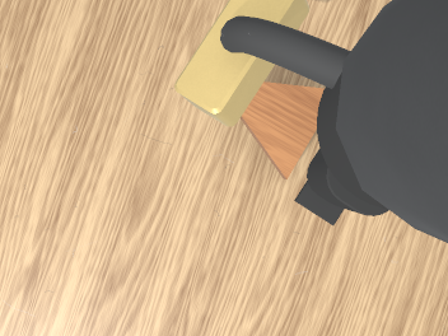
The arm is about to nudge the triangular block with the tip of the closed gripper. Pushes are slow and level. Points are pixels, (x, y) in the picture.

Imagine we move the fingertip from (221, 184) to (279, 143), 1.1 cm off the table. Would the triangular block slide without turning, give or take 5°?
No
